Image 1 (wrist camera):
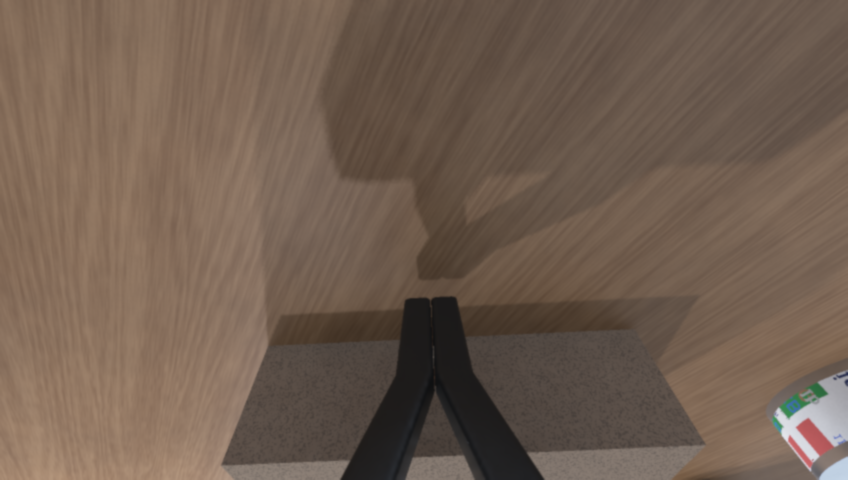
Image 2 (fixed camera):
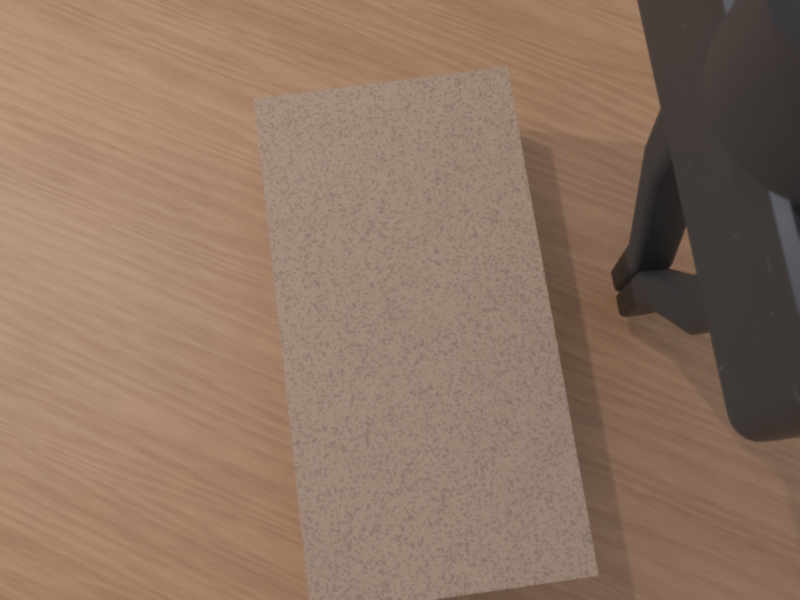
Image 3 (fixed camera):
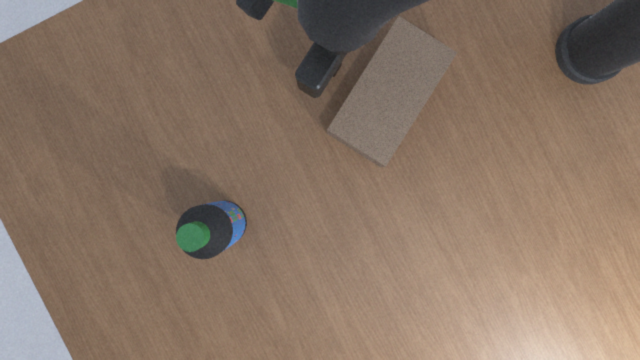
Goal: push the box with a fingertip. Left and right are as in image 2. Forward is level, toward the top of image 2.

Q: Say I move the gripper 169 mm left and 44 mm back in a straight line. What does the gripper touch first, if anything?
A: The box
